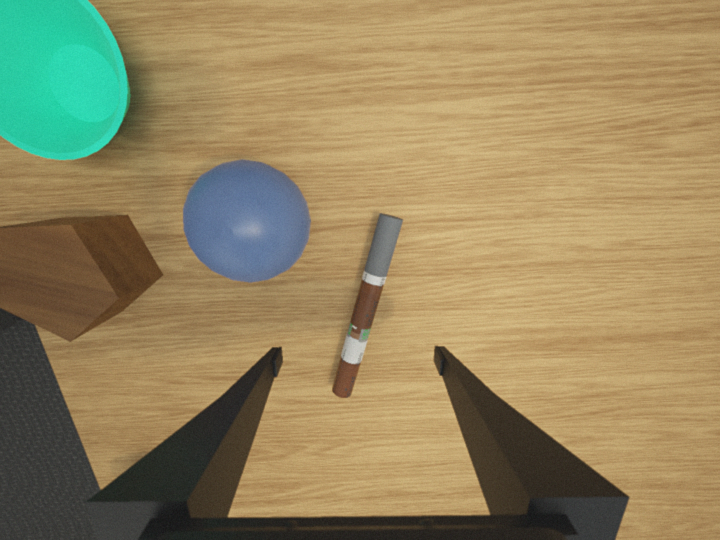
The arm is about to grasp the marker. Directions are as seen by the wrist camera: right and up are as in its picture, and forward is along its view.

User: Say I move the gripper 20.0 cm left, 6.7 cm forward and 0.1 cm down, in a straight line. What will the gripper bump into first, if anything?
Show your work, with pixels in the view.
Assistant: Path of the gripper's tip: (358, 353) to (103, 331)
Height above the table: 5.8 cm to -0.8 cm
After 18.7 cm, a finger hits the table at (182, 327).
Answer: The table

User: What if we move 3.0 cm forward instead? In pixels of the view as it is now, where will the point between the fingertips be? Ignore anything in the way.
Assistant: (358, 341)

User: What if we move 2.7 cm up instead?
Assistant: (358, 306)

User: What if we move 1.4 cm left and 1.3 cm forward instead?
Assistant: (335, 347)

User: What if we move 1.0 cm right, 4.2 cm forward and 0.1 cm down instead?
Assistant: (373, 338)
